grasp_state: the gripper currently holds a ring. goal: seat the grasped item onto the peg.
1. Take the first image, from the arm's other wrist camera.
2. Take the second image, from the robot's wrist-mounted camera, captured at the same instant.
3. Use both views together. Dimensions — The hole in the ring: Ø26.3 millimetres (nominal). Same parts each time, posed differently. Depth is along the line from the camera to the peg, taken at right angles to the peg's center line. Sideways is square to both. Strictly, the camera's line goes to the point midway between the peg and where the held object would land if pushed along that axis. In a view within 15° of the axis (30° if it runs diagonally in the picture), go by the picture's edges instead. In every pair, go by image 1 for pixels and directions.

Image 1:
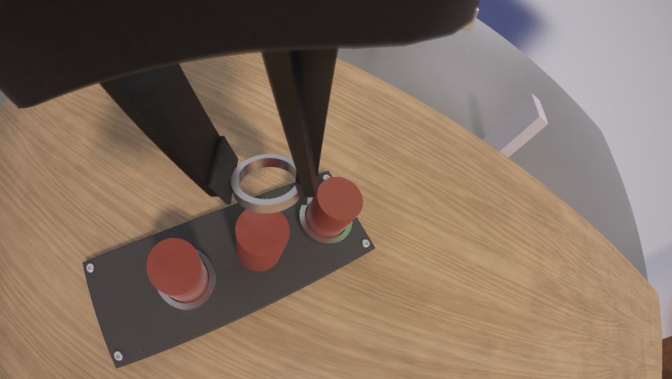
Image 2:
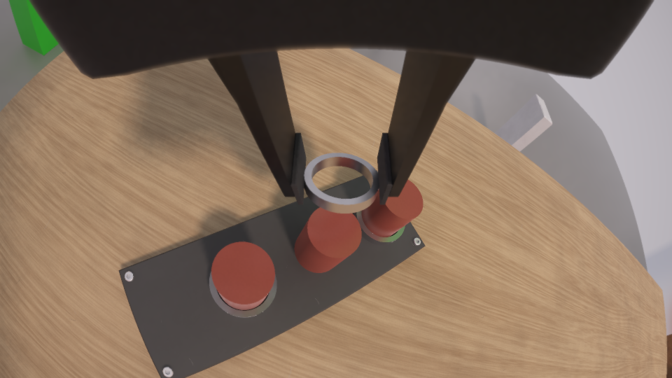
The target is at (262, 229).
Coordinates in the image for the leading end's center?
(268, 186)
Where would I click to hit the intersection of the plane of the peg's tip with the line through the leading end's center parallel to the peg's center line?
(266, 195)

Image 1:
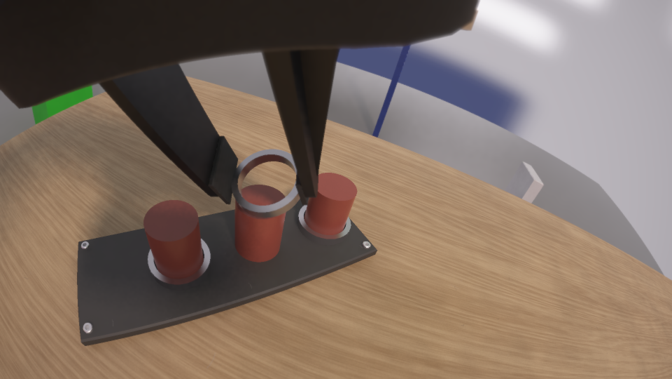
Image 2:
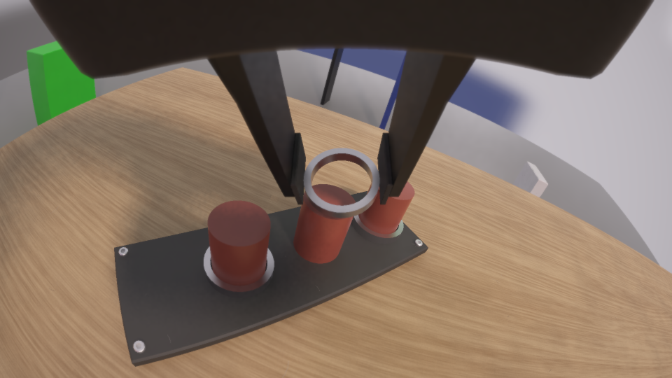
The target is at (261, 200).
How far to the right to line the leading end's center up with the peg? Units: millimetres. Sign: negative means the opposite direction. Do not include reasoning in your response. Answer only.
-3
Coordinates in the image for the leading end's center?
(269, 185)
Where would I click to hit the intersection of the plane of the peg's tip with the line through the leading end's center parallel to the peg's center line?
(267, 201)

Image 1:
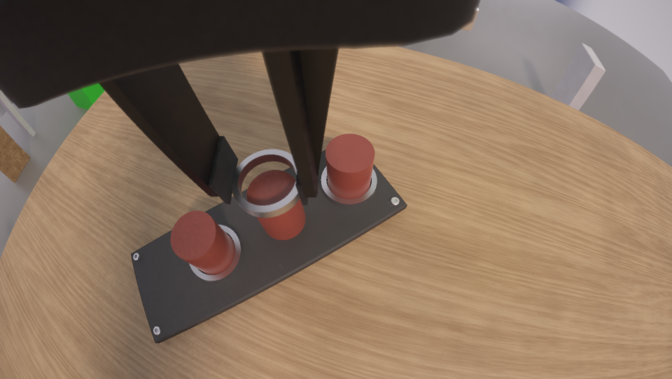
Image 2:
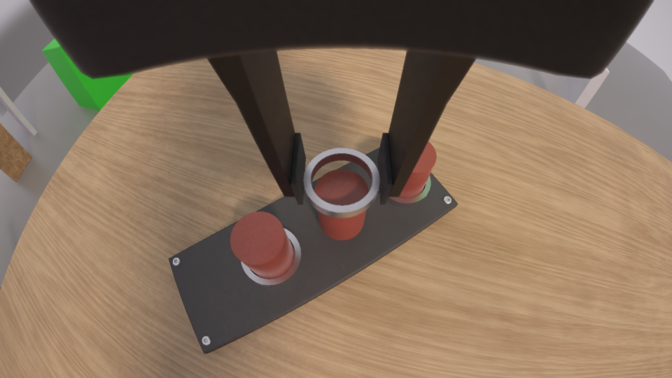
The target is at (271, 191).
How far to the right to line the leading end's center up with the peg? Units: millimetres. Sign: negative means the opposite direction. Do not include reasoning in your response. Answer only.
0
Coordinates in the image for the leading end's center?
(269, 185)
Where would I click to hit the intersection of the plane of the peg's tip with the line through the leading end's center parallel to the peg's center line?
(271, 191)

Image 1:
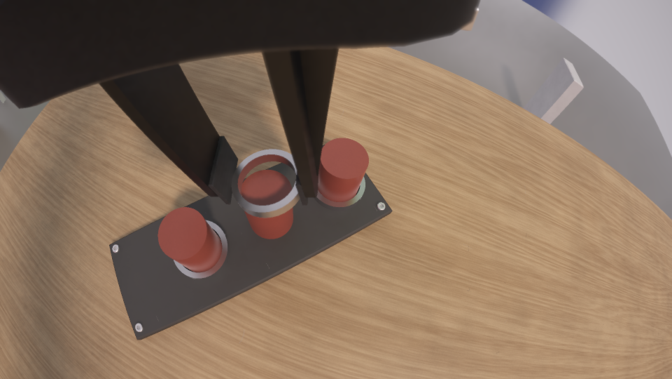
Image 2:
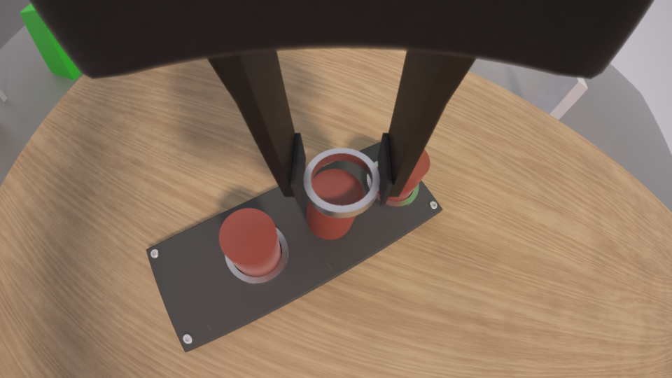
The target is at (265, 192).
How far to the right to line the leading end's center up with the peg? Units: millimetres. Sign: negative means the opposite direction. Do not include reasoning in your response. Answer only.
-2
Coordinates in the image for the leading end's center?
(269, 185)
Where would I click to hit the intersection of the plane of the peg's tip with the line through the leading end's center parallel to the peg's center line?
(269, 189)

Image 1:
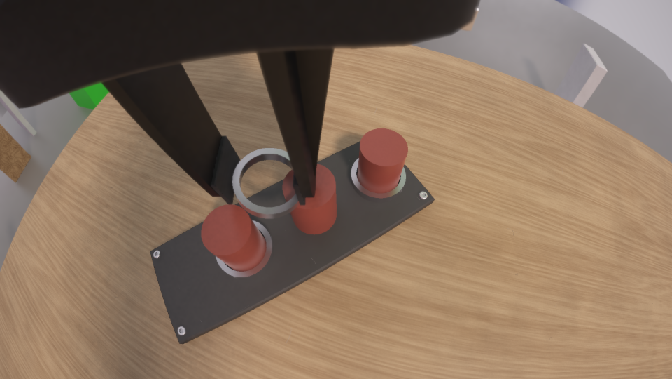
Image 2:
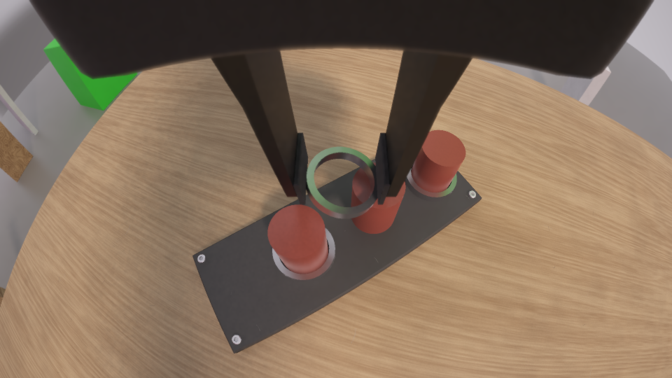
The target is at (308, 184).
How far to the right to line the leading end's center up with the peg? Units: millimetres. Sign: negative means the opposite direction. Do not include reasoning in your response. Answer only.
17
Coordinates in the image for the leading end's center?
(269, 184)
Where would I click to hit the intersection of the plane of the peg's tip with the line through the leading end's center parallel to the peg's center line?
(271, 190)

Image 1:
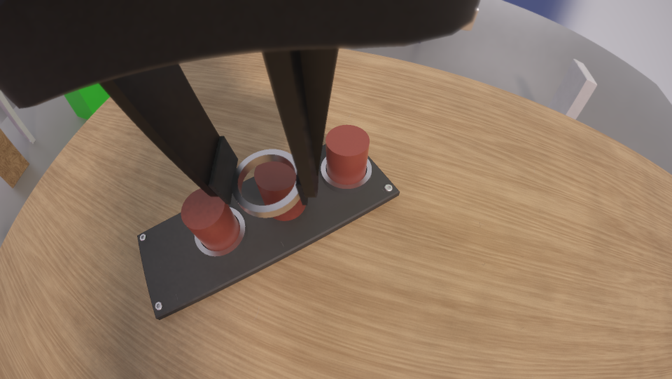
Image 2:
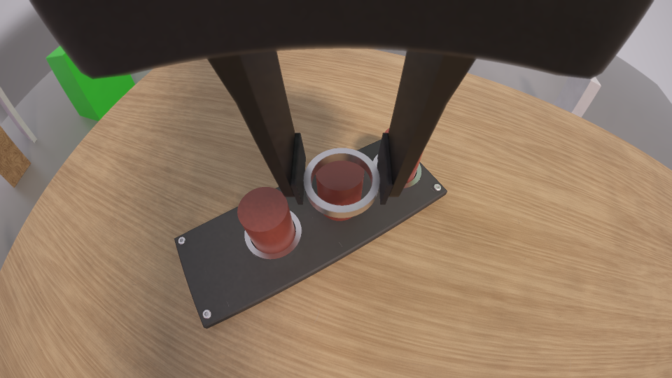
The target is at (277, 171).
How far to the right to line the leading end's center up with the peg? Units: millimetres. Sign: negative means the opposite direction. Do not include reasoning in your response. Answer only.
6
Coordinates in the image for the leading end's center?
(269, 185)
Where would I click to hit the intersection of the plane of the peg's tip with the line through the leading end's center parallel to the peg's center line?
(273, 199)
